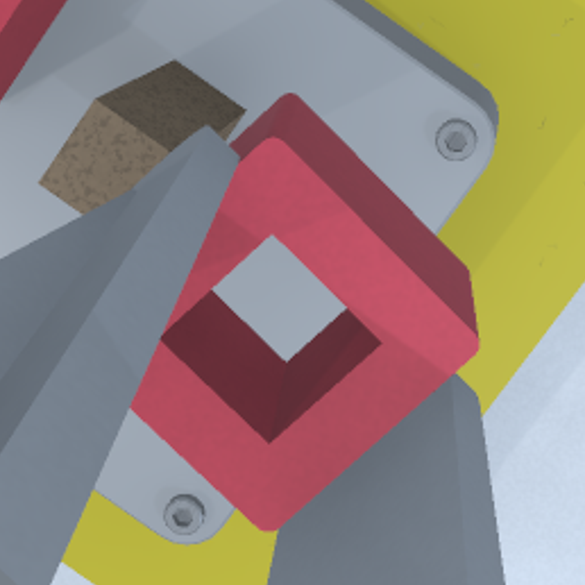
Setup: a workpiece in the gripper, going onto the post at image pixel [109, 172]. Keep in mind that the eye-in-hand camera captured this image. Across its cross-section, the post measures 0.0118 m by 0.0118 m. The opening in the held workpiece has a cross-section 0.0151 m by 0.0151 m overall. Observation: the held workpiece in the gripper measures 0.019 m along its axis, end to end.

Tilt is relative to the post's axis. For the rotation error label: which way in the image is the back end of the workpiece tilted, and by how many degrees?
Right, 6°
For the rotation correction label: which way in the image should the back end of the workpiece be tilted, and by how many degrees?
Left, 6°
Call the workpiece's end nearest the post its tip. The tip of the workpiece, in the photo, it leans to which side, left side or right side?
left
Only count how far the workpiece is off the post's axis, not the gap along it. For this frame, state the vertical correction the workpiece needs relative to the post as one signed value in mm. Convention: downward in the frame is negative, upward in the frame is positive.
+10 mm
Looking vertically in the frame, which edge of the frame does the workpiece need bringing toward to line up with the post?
The top edge
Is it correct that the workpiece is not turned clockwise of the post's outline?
No
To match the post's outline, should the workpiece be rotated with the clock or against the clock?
against
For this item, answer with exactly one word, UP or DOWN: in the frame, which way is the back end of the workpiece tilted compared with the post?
DOWN
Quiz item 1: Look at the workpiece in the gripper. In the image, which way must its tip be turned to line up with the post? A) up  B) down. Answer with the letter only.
B
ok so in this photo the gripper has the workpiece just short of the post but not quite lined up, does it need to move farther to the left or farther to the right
farther to the left
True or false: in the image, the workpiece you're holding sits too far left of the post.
False
